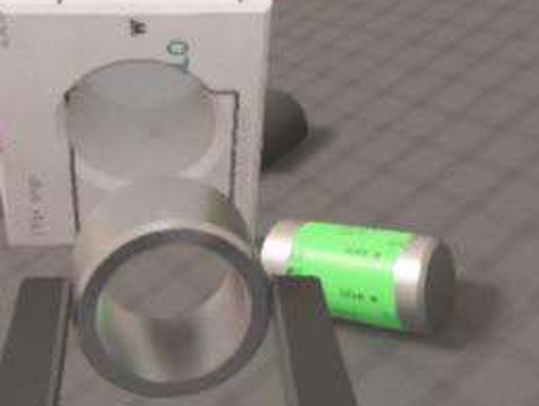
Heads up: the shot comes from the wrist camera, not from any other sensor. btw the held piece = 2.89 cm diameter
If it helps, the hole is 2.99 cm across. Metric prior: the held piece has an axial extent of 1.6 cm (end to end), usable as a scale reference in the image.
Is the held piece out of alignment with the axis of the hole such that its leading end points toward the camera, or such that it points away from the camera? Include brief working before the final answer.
If it were straight, the held piece would be seen about 47° from end-on
It's seen about 30° from end-on
Its tail end leans 47 - 30 = 17° toward the camera, so its leading end points away from the camera
Answer: Away
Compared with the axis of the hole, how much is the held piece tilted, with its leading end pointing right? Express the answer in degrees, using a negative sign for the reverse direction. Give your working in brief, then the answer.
Leading end at [163, 257]
10 mm back along its center line: [170, 292]
If it were straight, that would be at [163, 308]
The difference has a component of 5.8 px right
At about 6.67 px/mm, that's 5.8 / 6.67 = 0.9 mm
Its tail end leans asin(0.9 / 10) = 5° that way, so its leading end points left
Answer: -5
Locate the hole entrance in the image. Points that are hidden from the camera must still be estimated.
[140, 131]
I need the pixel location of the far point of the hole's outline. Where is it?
[140, 188]
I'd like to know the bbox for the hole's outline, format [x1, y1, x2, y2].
[64, 68, 216, 187]
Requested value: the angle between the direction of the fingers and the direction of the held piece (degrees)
14°
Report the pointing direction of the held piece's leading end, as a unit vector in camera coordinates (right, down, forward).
[-0.10, -0.25, 0.96]
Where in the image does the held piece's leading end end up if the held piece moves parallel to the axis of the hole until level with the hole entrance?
[163, 131]
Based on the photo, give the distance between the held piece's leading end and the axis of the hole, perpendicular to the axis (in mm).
4.5 mm
